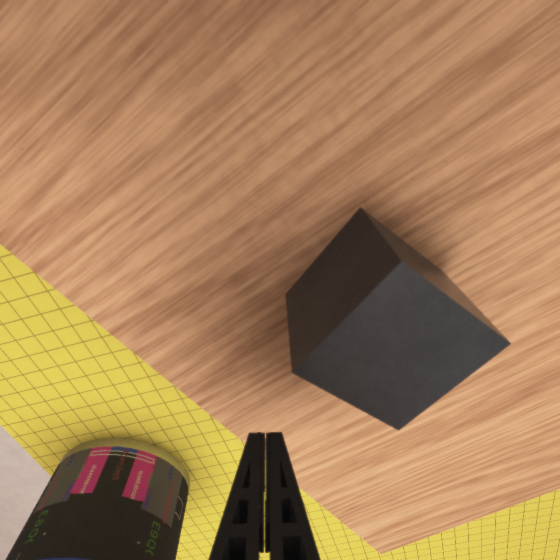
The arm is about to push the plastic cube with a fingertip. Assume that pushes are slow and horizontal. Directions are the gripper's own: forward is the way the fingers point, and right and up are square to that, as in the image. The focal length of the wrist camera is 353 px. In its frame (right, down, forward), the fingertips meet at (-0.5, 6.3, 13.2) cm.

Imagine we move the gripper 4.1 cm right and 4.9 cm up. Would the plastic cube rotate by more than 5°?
No

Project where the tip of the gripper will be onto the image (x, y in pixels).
(398, 345)

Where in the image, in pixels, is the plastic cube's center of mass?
(378, 314)

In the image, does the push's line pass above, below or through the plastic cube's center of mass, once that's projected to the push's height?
Through it
